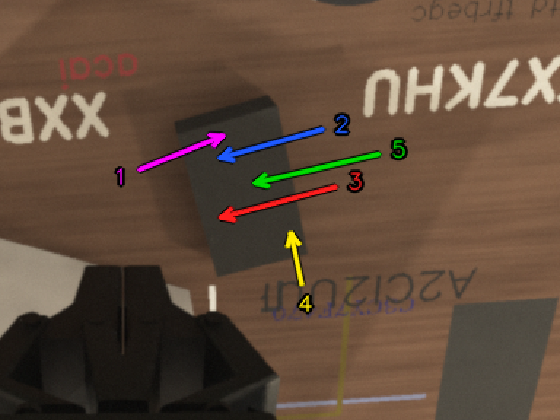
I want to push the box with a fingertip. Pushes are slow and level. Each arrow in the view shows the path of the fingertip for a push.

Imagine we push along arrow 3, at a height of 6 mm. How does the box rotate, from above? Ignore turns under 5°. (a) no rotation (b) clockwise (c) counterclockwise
b
